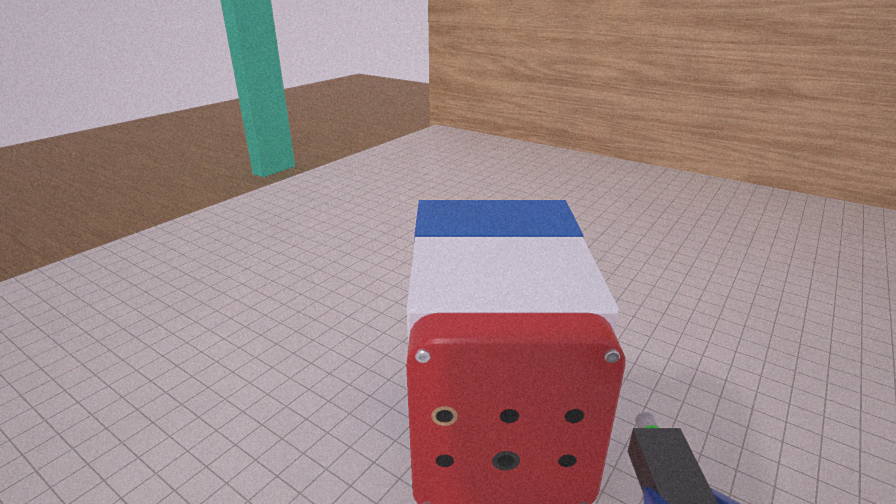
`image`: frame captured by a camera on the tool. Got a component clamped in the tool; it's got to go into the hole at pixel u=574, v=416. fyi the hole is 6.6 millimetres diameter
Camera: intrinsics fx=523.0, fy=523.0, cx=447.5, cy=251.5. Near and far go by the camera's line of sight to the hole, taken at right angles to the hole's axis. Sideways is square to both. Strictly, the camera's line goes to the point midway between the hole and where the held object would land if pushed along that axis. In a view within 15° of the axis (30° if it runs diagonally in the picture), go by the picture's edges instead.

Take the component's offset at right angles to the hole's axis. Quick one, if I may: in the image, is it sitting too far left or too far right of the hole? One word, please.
right
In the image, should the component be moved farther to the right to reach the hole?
No
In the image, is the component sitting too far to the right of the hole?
Yes
